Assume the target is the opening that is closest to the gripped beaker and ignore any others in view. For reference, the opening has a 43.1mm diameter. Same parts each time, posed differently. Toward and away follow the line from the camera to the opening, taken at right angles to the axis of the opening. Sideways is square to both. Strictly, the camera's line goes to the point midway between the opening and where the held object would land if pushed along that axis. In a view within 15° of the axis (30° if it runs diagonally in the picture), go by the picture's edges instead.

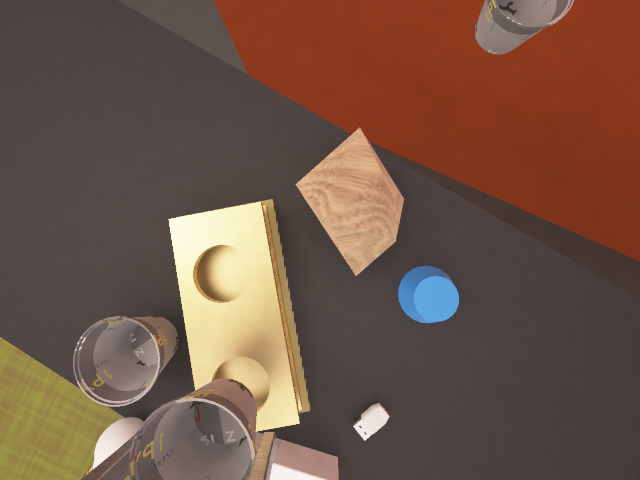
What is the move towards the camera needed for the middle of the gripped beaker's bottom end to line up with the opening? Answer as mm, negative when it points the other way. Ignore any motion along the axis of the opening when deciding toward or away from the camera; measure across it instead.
0.0

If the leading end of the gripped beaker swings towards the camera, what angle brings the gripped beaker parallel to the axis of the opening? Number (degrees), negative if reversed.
0

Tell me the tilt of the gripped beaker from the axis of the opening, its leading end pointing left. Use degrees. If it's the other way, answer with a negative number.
0
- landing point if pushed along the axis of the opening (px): (240, 386)

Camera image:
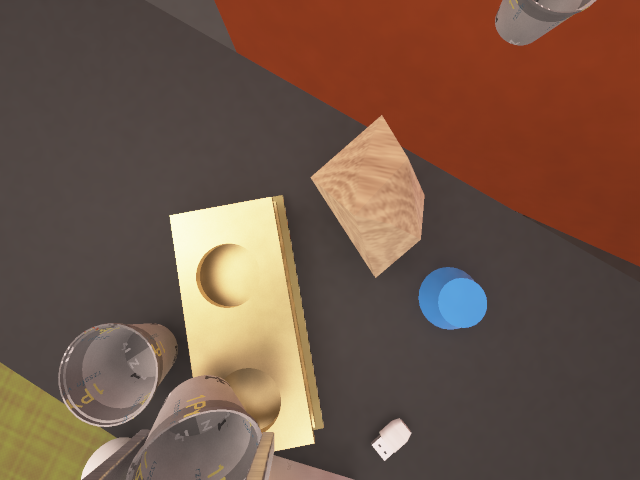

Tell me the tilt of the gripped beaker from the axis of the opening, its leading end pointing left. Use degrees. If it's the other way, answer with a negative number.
29
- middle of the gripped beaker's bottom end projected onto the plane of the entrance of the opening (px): (206, 396)
